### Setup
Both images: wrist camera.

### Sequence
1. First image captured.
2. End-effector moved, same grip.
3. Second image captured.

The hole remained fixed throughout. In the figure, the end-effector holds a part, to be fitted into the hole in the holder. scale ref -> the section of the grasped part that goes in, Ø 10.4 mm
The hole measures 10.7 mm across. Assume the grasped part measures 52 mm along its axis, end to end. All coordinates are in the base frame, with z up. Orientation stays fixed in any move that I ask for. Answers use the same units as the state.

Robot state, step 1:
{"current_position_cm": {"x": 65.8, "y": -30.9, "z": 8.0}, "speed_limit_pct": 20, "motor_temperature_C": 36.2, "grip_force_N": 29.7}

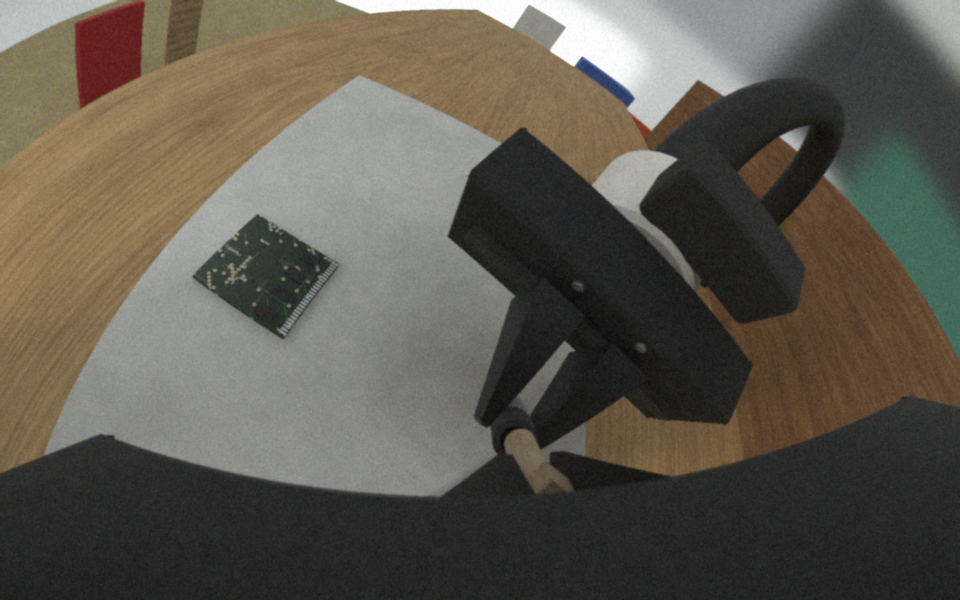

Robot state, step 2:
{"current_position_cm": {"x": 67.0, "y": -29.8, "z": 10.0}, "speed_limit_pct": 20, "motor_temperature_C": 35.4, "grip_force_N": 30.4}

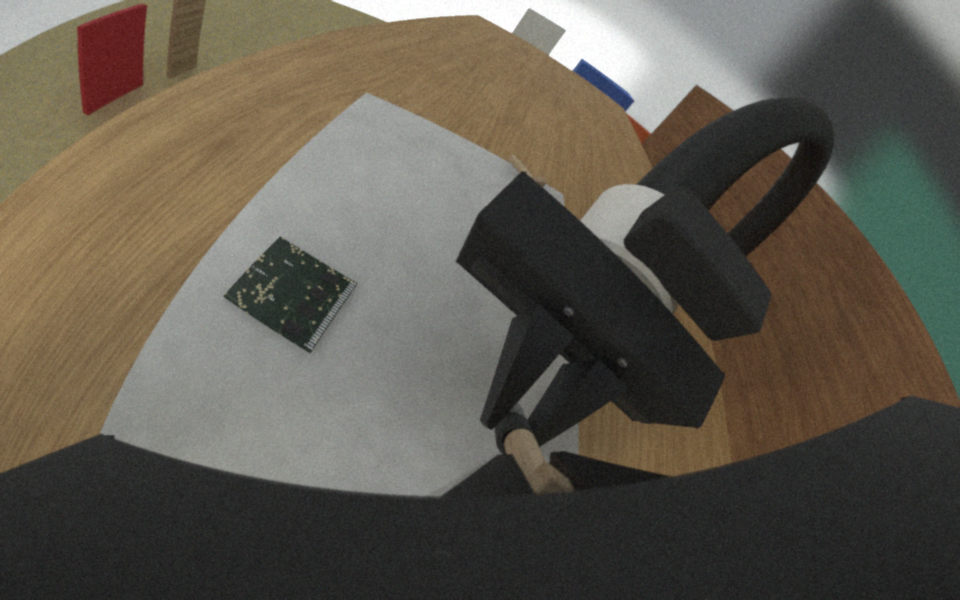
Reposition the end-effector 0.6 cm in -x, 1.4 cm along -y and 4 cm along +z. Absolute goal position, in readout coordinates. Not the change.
{"x": 66.4, "y": -31.2, "z": 14.0}
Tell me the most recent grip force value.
30.4 N
